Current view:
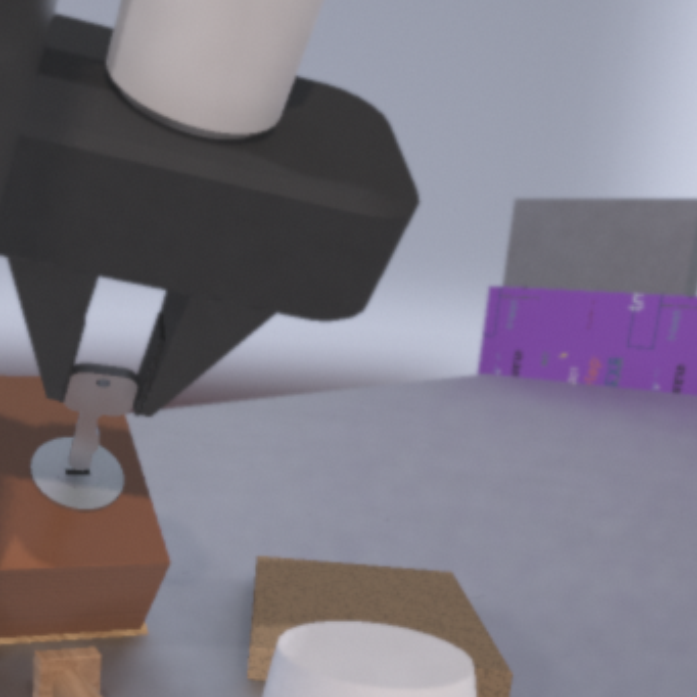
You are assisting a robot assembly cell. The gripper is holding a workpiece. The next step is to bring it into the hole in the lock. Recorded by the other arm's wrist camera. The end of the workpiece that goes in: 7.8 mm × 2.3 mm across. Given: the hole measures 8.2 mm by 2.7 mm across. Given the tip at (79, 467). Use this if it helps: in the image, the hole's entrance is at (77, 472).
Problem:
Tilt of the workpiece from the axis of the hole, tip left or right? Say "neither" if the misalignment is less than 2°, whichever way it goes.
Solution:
neither
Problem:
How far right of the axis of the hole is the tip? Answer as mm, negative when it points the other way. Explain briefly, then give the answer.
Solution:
Tip at (79, 467), hole at (77, 472)
Gap along the axis ≈ 2.4 mm
Pushed straight in, it lands at (77, 472)
Its miss has a component of 0.1 px left
Scale that way ≈ 3.14 px/mm
Offset = 0.1 / 3.14 = 0.0 mm
Answer: 0.0
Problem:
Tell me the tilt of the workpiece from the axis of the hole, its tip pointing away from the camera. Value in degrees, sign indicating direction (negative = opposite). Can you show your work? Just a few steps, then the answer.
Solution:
Tip at (79, 467)
50 mm back along its center line: (104, 376)
If it were straight, that would be at (115, 349)
The difference has a component of 26.2 px closer to the camera
At about 2.36 px/mm, that's 26.2 / 2.36 = 11.1 mm
Its back end leans asin(11.1 / 50) = 13° that way, so its tip points farther from the camera
Answer: 13
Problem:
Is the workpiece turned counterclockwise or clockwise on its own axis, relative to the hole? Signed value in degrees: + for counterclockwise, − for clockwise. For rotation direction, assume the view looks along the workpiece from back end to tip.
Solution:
-12
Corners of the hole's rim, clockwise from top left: (64, 469), (89, 468), (91, 475), (66, 475)
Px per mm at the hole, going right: 3.1
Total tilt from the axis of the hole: 13°
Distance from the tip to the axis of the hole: 0.1 mm
